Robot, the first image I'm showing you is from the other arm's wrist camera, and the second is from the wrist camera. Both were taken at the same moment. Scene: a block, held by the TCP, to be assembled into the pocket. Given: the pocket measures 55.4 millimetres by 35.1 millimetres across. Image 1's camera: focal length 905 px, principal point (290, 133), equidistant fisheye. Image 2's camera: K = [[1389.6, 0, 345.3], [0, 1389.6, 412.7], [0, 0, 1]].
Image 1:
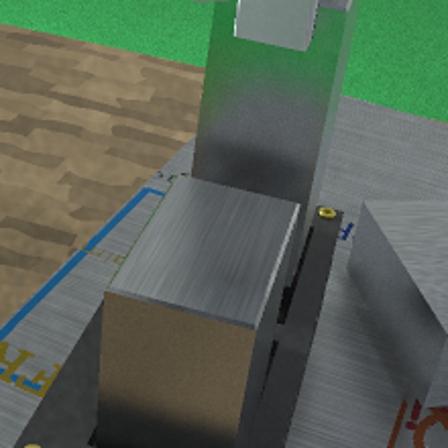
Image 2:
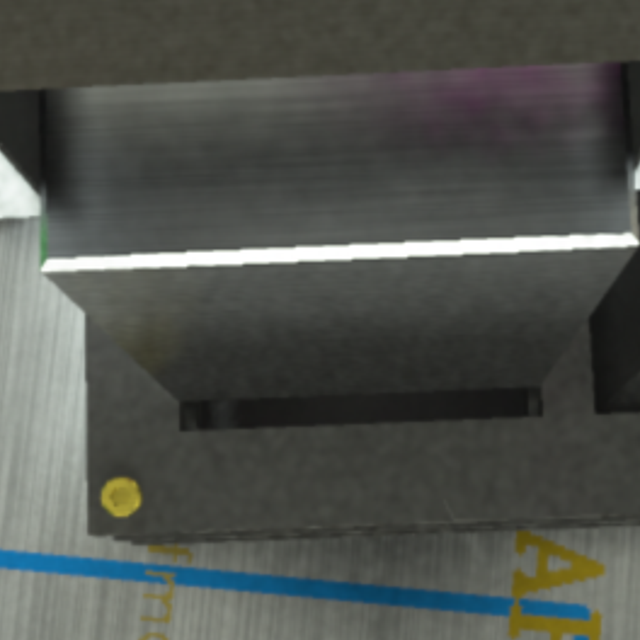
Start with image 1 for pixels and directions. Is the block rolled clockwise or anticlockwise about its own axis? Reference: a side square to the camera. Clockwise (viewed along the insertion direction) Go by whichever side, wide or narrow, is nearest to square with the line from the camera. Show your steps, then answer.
Across its tip, its midline runs from (206, 216) to (303, 240)
Square to the camera, that would run from (205, 219) to (303, 237)
So it's rolled about 7° clockwise
So: Clockwise
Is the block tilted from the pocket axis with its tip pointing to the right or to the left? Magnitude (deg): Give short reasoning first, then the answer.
Tip at (254, 228)
50 mm back along its center line: (281, 76)
If it were straight, that would be at (281, 76)
The difference has a component of 0.0 px to the right
At about 3.62 px/mm, that's 0.0 / 3.62 = 0.0 mm
Its rear end leans asin(0.0 / 50) = 0° that way
So: 0°
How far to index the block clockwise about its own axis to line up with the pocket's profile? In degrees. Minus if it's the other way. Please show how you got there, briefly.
Across its tip, its midline runs from (206, 216) to (303, 240)
Matched to the pocket, that would run from (206, 216) to (303, 240)
So it's rolled about 0°
So: 0
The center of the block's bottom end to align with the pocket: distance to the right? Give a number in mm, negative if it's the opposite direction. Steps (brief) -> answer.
Tip at (254, 228), pocket at (245, 258)
Gap along the axis ≈ 11.4 mm
Pushed straight in, it lands at (249, 259)
Its miss has a component of 3.8 px to the right
Scale that way ≈ 3.25 px/mm
Offset = 3.8 / 3.25 = 1.2 mm
So: -1.2
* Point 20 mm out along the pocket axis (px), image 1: (254, 203)
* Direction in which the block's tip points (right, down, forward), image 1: [-0.17, 0.88, 0.44]
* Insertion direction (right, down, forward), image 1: [-0.17, 0.88, 0.44]
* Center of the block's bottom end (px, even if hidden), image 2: (354, 287)
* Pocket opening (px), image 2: (356, 311)
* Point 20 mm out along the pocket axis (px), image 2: (353, 281)
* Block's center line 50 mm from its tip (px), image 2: (343, 185)
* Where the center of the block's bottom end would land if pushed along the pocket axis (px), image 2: (355, 303)
